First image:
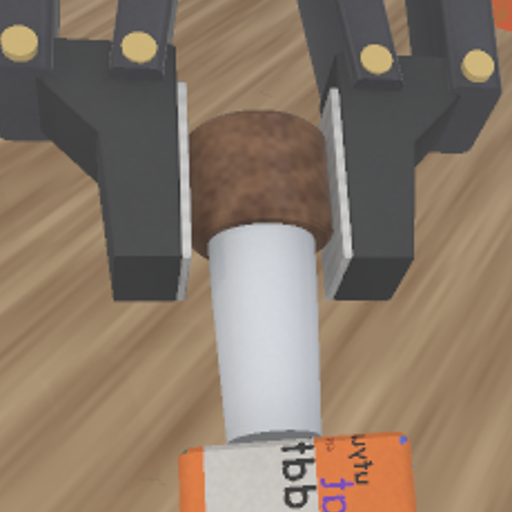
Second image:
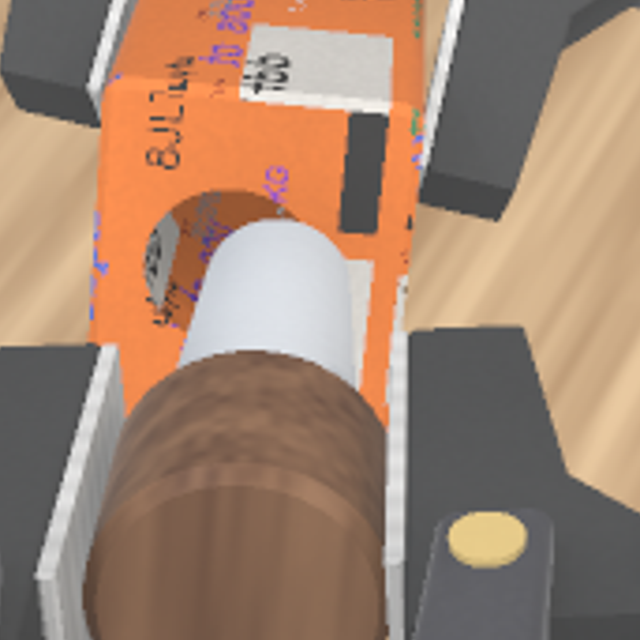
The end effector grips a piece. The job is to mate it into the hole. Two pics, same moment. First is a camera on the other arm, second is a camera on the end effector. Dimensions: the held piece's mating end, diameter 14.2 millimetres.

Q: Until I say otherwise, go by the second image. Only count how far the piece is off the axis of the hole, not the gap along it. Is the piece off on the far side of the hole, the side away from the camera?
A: No

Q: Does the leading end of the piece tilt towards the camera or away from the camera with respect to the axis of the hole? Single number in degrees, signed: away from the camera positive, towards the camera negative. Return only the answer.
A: 1.8

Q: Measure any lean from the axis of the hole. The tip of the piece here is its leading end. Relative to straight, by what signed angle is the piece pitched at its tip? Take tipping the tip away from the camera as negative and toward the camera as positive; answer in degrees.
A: -1.8°

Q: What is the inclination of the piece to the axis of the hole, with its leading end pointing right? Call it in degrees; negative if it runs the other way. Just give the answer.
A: -0.3

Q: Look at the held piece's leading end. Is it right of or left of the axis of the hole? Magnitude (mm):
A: Right, 4.2 mm

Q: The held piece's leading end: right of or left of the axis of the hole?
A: Right
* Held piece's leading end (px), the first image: (274, 441)
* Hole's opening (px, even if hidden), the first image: (309, 467)
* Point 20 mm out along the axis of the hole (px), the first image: (299, 322)
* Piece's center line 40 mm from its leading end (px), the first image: (256, 162)
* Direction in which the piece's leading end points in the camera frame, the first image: [0.11, 0.94, -0.32]
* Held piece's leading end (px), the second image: (278, 285)
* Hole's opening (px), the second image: (230, 267)
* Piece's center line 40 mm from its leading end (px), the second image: (241, 576)
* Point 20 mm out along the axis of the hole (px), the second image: (207, 396)
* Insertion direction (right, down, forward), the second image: [-0.01, -0.33, 0.94]
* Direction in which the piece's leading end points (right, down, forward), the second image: [-0.02, -0.30, 0.95]
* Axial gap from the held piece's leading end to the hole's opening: 3.7 mm
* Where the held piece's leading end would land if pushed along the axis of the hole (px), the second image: (281, 263)
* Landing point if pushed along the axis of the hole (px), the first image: (276, 469)
